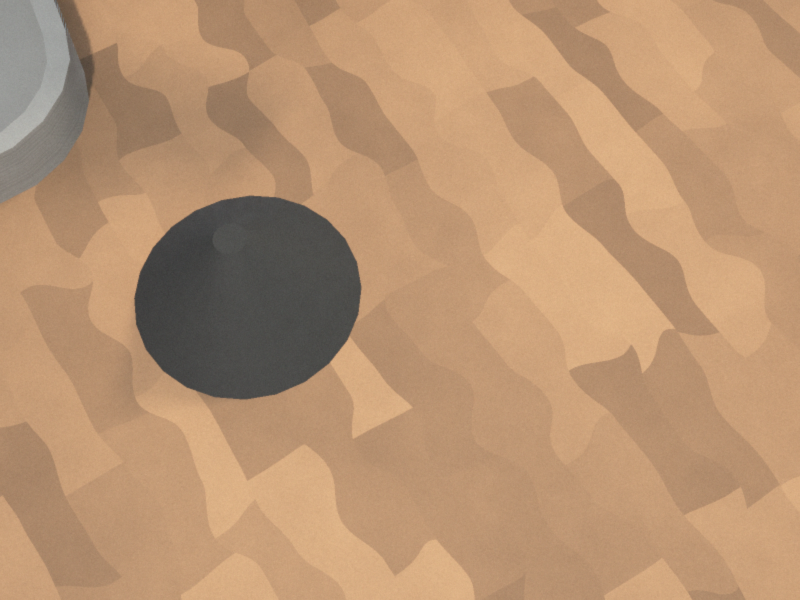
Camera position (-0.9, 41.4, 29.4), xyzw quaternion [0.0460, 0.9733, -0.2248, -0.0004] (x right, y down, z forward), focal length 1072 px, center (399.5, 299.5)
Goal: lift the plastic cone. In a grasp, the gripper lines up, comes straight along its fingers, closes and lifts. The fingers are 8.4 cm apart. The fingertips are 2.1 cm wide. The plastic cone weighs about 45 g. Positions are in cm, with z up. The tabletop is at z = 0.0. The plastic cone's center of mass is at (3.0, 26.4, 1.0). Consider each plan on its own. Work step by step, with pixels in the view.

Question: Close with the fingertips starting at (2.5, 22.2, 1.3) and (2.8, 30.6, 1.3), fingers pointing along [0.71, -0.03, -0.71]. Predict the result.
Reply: Open fingertips: (255, 153) and (252, 406)
Their height above the table: 1.3 cm
Way in: clear.
The fingers overlap it by 1.5 cm from their tips.
They meet a corner or a slope.
That's too steep for friction to hold.
Answer: It slips out of the fingers as they lift.

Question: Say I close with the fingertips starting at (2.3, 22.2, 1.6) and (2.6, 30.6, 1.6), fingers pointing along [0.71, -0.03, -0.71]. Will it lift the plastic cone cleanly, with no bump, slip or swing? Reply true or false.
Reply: Open fingertips: (260, 148) and (258, 402)
Their height above the table: 1.6 cm
Way in: clear.
The fingers overlap it by 1.2 cm from their tips.
They meet a corner or a slope.
That's too steep for friction to hold.
Answer: false
